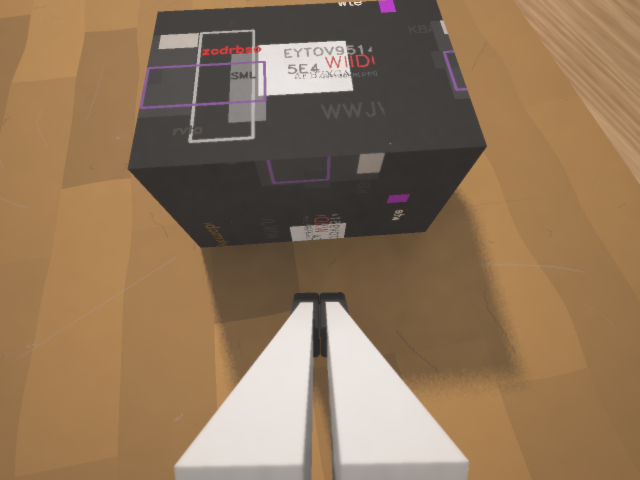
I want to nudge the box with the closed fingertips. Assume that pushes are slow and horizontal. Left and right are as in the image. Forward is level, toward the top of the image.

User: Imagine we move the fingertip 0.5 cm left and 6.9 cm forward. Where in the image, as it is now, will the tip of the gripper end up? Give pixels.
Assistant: [309, 174]

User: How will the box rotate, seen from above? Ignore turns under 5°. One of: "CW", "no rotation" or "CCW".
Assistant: no rotation

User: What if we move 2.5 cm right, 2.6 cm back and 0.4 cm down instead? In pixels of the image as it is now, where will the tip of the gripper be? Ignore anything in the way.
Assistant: [378, 369]

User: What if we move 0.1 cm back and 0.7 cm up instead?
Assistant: [320, 303]

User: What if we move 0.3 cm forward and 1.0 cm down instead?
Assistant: [319, 302]

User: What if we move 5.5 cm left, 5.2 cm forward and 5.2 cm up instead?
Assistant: [163, 127]

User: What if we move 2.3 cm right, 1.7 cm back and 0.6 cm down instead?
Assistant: [373, 346]

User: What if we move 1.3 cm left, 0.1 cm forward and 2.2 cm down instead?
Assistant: [294, 312]

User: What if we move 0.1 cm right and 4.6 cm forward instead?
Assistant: [321, 212]

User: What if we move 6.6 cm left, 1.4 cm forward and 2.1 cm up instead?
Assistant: [151, 258]
